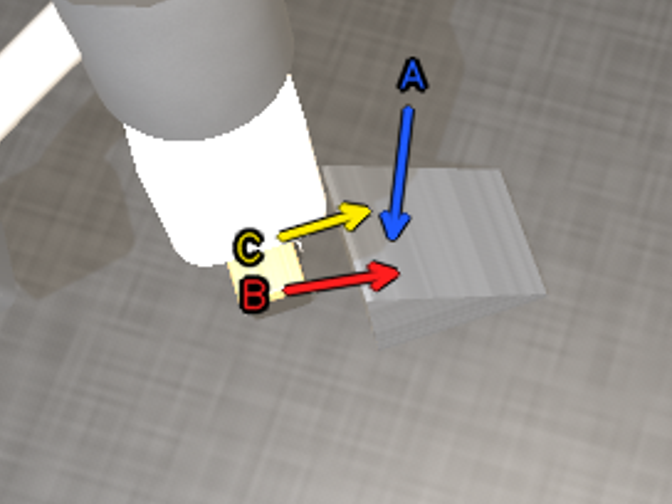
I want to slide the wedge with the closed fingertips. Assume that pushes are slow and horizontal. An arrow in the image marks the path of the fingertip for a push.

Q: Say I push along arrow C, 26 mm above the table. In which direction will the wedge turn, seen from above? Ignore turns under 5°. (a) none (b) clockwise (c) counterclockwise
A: b

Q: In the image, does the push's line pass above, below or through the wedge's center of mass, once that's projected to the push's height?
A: Above it

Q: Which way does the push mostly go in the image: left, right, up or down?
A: right

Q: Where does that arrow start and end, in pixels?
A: From (282, 236) to (365, 211)
